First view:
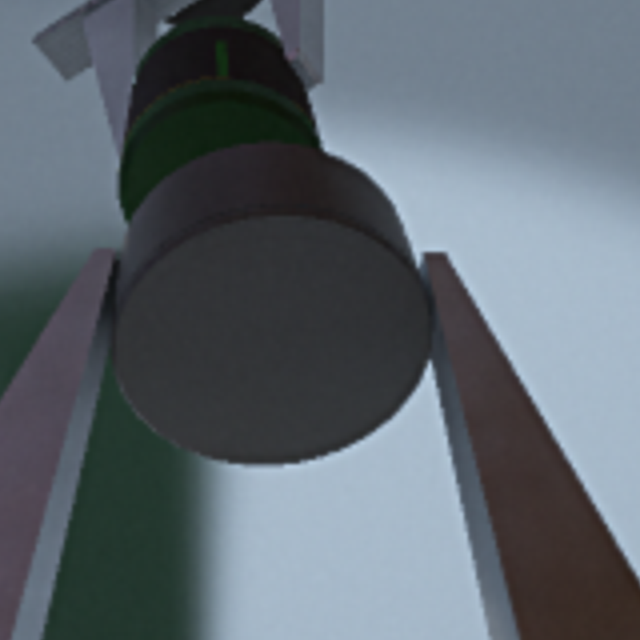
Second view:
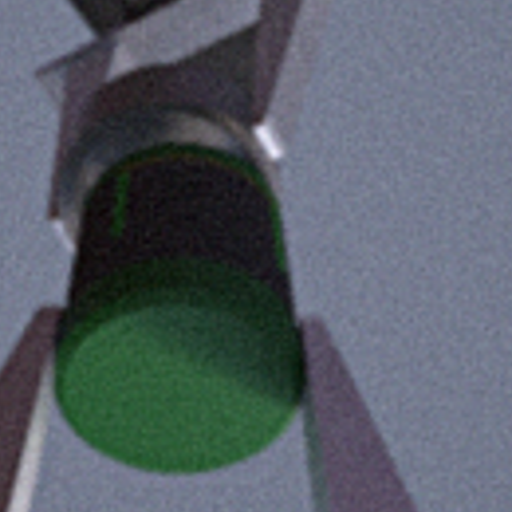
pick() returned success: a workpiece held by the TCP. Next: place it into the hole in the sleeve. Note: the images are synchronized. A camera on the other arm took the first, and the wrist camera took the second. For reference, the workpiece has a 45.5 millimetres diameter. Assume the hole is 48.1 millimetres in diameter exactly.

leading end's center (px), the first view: (224, 192)
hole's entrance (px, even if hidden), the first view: (265, 269)
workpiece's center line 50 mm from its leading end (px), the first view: (219, 102)
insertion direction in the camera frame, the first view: [0.08, 0.47, -0.88]
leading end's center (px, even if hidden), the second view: (181, 225)
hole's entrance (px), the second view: (168, 204)
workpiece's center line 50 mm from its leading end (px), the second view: (178, 378)
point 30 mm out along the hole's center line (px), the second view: (163, 272)
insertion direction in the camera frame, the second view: [0.01, -0.54, 0.84]
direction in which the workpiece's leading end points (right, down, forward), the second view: [0.00, -0.57, 0.82]
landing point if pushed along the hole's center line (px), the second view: (184, 177)
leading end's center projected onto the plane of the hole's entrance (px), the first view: (228, 250)
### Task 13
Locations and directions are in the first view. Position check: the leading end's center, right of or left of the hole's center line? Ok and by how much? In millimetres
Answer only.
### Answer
left, 6.8 mm
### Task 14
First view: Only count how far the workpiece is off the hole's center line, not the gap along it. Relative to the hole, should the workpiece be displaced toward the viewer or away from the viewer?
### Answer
Away from the viewer
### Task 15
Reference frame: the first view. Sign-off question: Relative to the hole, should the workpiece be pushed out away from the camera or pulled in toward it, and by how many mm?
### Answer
Out away from the camera, 5.3 mm
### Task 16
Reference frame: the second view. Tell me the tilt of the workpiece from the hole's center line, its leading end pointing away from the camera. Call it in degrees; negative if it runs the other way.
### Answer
-2
